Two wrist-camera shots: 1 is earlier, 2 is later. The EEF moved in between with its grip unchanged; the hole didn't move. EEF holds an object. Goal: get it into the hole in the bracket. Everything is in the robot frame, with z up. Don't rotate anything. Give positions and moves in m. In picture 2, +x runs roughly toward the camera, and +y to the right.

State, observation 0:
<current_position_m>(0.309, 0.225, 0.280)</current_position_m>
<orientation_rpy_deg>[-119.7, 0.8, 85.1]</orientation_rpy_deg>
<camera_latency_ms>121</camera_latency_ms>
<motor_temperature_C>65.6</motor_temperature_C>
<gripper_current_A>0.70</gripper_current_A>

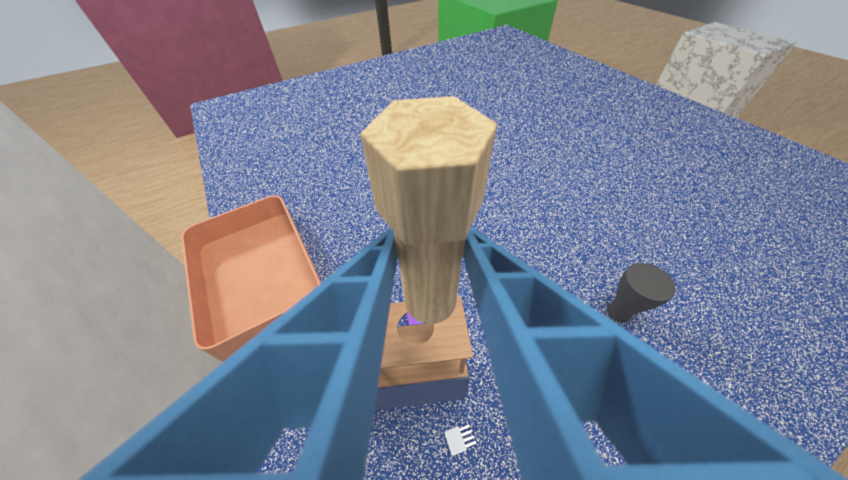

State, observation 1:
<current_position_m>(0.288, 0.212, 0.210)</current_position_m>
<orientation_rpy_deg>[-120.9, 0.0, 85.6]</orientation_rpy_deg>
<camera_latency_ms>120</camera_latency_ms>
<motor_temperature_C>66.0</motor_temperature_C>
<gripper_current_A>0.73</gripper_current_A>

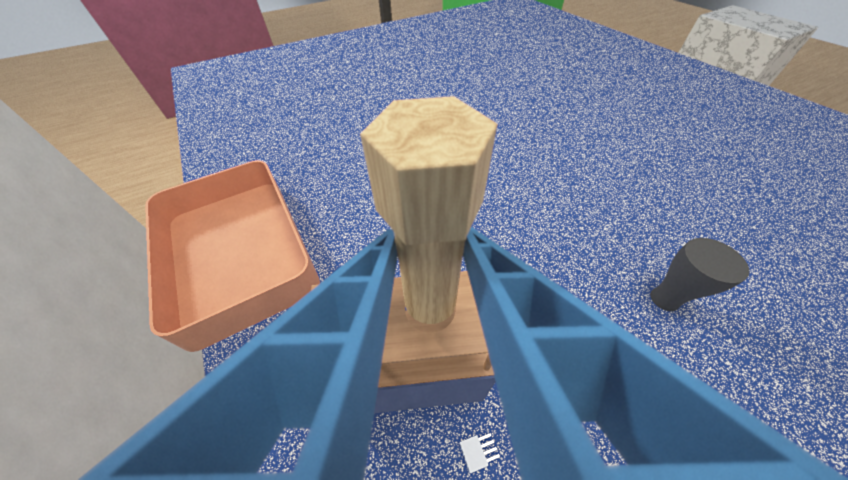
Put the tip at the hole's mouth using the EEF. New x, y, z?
(0.288, 0.212, 0.198)
